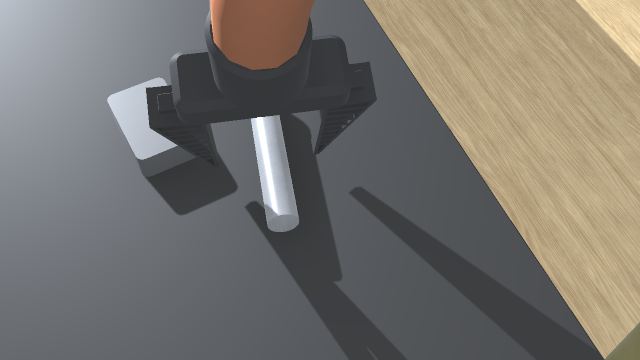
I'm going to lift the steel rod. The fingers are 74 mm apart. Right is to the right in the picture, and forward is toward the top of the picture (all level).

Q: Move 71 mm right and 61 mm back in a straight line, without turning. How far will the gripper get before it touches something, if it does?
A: About 49 mm
